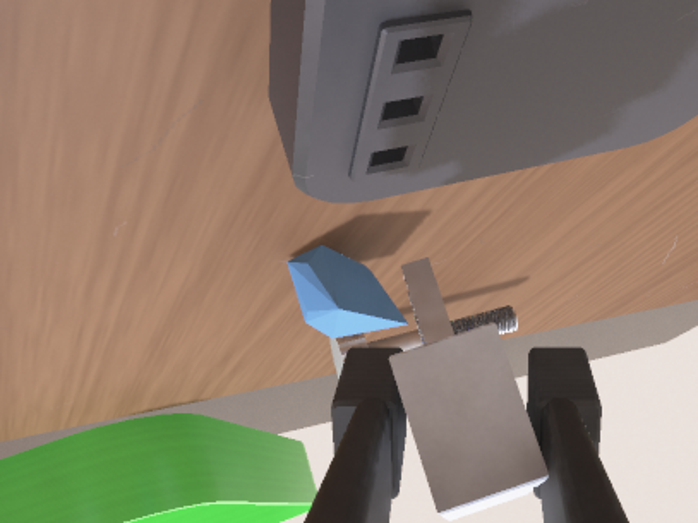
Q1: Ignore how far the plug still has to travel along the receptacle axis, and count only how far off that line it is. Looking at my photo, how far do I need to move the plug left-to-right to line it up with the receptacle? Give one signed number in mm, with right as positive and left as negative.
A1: +5.5 mm
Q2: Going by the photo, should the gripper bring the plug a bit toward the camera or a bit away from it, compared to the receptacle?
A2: A bit toward the camera, 20.7 mm.
